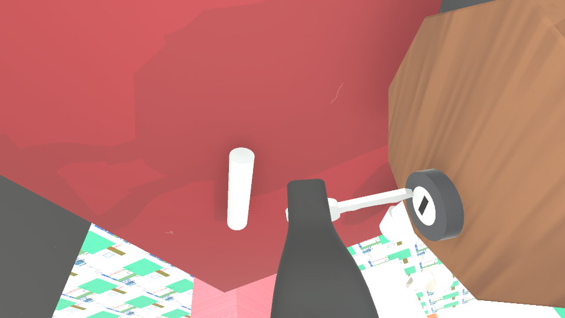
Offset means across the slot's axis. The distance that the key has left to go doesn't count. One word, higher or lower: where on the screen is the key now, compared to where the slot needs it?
higher

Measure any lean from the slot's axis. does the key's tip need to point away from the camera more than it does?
yes

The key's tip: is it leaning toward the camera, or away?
toward

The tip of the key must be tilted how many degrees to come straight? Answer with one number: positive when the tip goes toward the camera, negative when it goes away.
-11°

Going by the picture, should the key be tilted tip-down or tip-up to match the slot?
tip-down

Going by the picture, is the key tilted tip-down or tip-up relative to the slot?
tip-up

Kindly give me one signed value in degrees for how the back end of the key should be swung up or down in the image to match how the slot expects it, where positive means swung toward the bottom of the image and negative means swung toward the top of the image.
-2°

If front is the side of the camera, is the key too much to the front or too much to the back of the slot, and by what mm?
Too much to the back, 5 mm.
